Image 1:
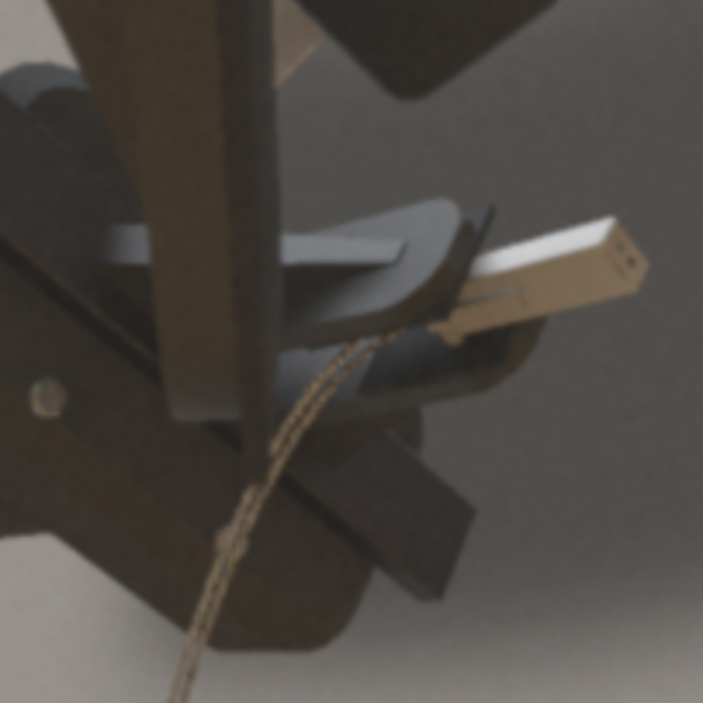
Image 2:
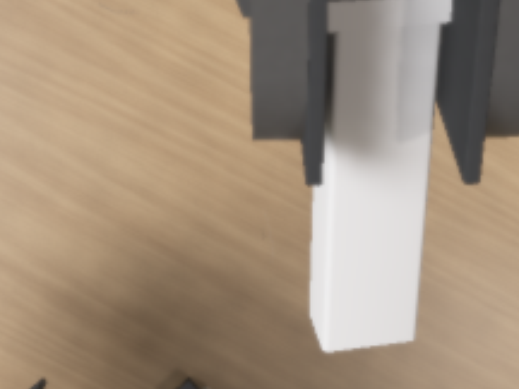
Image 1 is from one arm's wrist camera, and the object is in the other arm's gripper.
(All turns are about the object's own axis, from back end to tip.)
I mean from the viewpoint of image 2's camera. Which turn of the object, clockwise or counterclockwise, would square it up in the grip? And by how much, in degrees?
Clockwise, 9.8°
